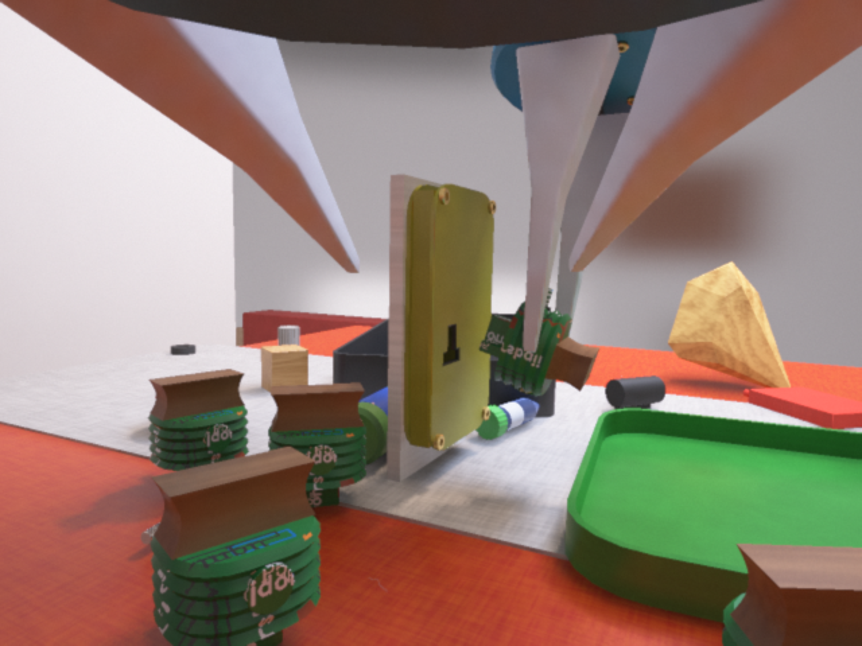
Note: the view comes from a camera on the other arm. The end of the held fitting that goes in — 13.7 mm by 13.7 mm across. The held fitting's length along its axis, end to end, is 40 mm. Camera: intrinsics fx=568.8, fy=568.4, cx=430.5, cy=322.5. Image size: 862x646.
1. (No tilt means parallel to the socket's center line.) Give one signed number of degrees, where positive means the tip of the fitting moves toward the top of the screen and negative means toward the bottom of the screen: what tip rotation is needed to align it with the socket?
-15
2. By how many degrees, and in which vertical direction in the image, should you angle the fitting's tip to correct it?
15° down
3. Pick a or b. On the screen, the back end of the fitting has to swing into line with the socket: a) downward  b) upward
b
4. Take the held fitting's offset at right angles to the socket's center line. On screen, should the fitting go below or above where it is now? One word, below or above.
below
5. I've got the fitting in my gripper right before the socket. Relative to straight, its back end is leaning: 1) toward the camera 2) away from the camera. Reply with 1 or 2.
2
